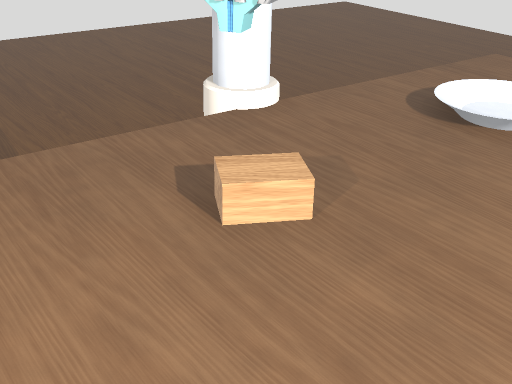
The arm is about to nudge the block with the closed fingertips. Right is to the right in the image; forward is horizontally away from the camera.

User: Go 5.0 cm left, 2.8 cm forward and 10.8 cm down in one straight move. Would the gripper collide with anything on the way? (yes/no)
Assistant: no
